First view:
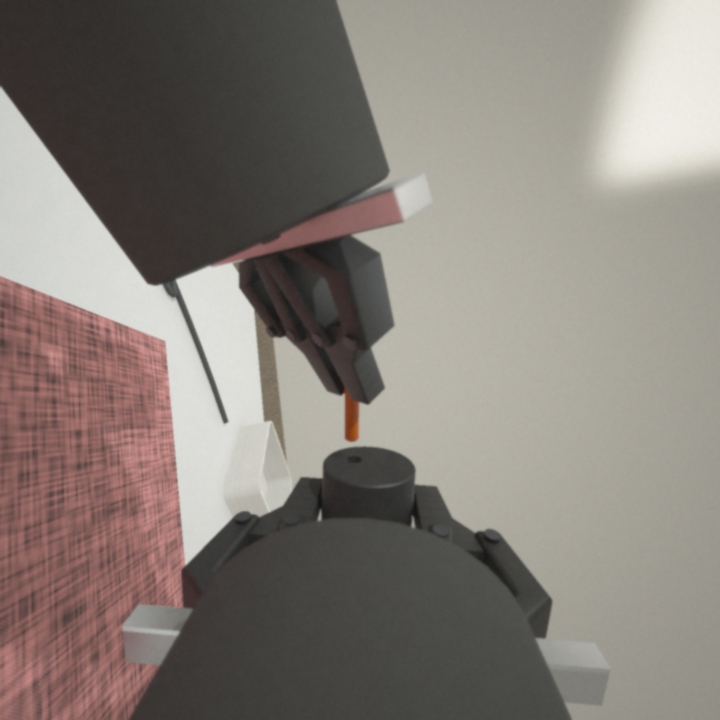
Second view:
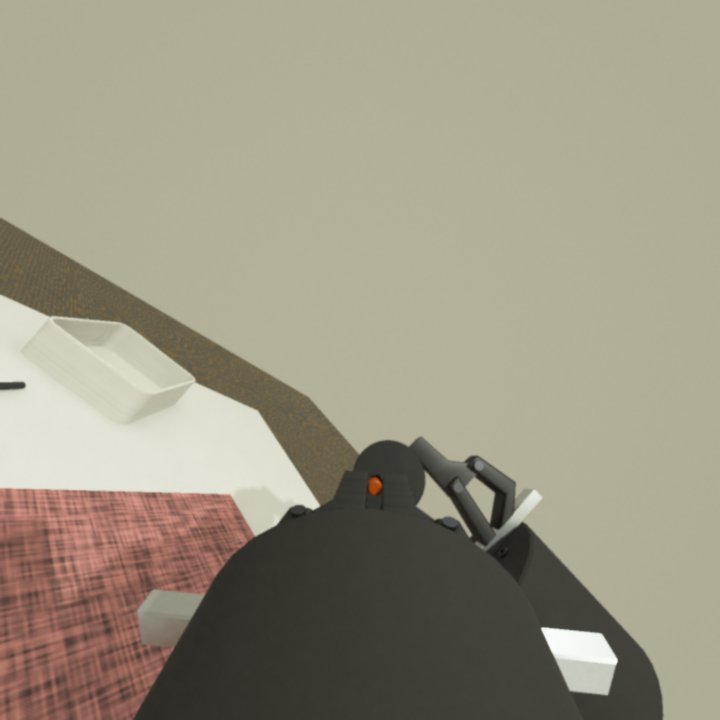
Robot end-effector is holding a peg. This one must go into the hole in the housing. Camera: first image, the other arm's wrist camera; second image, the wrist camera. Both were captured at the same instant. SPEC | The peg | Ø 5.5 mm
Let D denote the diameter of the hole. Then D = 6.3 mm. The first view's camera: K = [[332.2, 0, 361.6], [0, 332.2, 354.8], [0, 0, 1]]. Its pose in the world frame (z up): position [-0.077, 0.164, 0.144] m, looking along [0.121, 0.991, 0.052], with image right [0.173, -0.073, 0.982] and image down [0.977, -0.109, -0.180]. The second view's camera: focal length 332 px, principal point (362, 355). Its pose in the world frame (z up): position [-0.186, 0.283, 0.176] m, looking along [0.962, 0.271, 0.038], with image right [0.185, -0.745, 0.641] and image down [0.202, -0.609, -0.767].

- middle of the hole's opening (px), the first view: (354, 459)
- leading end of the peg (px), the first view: (351, 439)
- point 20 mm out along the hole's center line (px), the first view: (356, 407)
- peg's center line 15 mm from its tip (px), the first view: (352, 401)
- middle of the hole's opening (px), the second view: (376, 481)
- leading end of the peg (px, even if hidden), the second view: (374, 484)
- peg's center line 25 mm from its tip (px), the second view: (374, 487)
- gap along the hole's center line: 7.8 mm
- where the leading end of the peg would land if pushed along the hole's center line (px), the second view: (374, 484)
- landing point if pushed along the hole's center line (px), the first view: (350, 459)

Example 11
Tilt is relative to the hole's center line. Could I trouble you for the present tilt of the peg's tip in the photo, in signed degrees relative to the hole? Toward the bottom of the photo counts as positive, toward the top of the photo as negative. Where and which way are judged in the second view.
-3.5°

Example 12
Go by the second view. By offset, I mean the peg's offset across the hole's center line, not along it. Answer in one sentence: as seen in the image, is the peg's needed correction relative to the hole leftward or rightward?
Its needed correction is rightward.

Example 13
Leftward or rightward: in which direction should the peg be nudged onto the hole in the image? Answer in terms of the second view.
Rightward

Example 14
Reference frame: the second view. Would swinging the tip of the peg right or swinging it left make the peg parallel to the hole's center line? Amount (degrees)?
right, 0.7°

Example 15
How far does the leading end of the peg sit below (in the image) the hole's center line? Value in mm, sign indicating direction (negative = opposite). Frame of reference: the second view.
1.0
